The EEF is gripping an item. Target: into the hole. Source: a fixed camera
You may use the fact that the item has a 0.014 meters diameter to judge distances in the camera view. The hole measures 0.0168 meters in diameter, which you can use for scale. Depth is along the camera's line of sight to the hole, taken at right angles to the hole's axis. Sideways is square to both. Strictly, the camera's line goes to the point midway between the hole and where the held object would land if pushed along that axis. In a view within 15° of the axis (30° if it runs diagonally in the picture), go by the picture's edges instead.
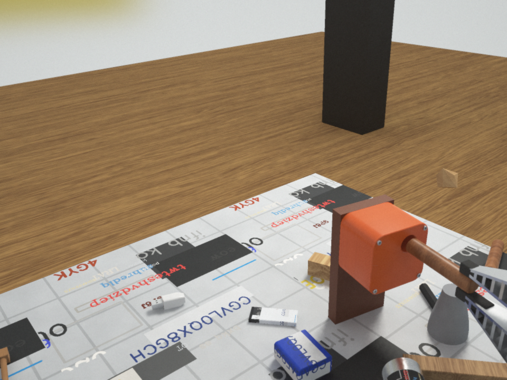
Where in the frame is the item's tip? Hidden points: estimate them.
[411, 244]

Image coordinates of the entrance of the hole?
[408, 243]

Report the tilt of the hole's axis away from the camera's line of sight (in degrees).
53 degrees

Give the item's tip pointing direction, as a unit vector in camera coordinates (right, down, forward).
[-0.44, -0.38, 0.81]

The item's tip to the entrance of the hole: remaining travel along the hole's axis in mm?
3 mm

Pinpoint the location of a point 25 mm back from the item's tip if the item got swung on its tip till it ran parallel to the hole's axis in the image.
[432, 258]

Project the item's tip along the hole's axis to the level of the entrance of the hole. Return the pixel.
[409, 243]
